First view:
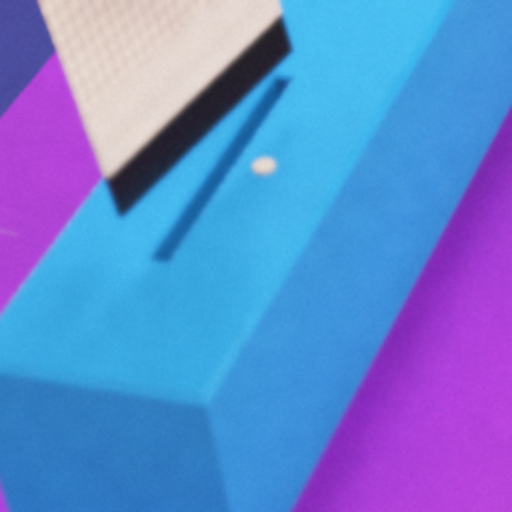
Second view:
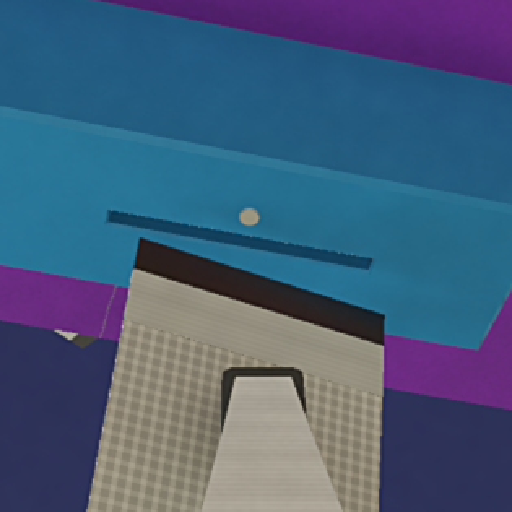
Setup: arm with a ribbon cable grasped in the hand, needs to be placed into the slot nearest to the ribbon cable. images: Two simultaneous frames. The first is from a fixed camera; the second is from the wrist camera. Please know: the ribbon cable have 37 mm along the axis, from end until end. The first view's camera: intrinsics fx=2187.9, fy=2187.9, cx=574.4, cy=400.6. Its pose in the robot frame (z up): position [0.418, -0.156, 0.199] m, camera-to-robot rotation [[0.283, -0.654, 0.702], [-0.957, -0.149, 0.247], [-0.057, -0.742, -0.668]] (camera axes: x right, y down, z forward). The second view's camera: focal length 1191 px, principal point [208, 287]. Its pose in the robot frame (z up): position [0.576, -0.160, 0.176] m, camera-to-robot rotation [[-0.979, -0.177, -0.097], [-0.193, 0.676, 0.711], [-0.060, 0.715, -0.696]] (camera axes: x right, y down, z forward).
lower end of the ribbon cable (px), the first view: [210, 130]
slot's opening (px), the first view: [223, 163]
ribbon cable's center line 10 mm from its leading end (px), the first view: [176, 30]
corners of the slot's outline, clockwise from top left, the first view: [274, 75], [291, 77], [167, 260], [148, 257]
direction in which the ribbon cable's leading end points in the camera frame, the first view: [0.18, 0.77, 0.61]
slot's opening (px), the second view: [241, 242]
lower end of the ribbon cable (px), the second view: [264, 278]
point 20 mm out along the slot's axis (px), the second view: [232, 389]
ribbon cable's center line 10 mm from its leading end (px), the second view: [255, 359]
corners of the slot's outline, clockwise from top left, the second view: [109, 211], [373, 260], [368, 272], [107, 223]
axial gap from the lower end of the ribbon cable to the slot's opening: 5.4 mm
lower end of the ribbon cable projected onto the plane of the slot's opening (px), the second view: [265, 241]
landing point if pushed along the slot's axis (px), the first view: [220, 180]

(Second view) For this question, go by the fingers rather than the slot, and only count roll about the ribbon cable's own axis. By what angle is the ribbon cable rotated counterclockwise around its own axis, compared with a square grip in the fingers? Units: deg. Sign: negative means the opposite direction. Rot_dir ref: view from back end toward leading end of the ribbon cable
-20

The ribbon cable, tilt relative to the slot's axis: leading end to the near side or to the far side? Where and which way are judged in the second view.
near side

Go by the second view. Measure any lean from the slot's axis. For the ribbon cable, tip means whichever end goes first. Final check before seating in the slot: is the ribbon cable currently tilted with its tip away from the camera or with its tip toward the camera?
It is tilted with its tip 8° toward the camera.

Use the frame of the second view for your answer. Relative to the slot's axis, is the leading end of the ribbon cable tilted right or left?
right

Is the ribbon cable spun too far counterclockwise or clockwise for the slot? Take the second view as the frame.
Clockwise

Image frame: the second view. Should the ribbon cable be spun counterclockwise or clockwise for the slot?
Counterclockwise

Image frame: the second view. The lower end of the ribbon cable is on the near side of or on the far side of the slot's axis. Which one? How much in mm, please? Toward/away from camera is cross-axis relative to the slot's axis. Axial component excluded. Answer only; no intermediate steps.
0.3 mm to the near side

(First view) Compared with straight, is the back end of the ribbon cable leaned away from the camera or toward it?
Away from the camera

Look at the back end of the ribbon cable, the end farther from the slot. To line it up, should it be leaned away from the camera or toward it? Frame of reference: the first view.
Toward it
